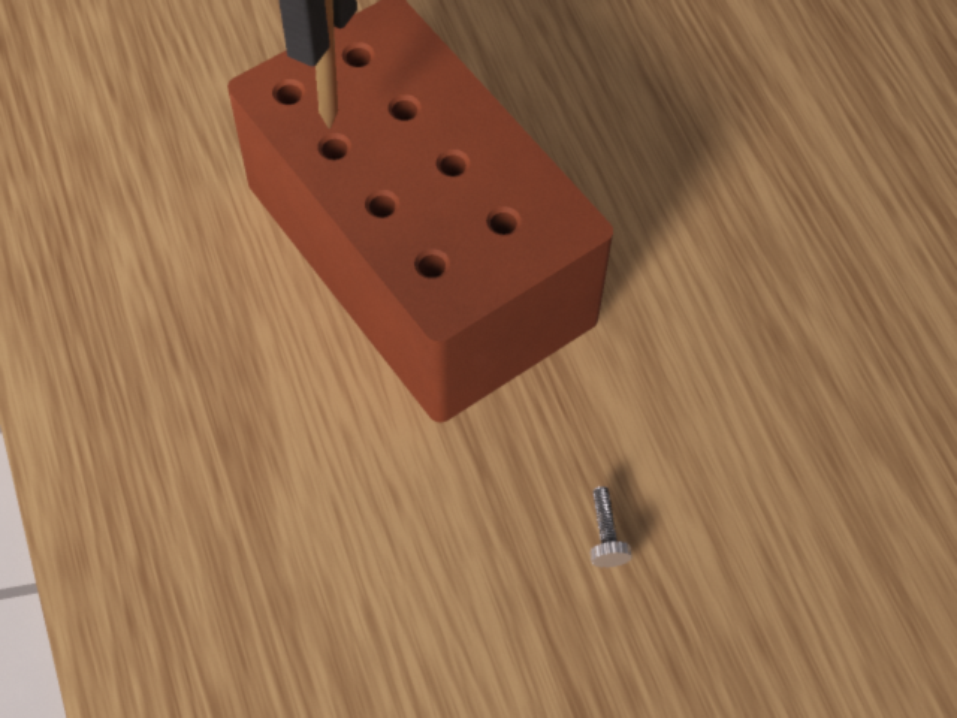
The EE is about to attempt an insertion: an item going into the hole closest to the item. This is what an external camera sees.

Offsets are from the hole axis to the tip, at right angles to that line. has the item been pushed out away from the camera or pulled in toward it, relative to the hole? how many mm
pulled in toward the camera, 2.7 mm
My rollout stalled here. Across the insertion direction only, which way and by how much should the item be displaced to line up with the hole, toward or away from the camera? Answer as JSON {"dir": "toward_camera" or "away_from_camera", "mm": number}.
{"dir": "away_from_camera", "mm": 2.7}
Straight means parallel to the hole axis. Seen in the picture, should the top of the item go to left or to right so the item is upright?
left
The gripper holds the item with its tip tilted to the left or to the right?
The tip is tilted to the left.
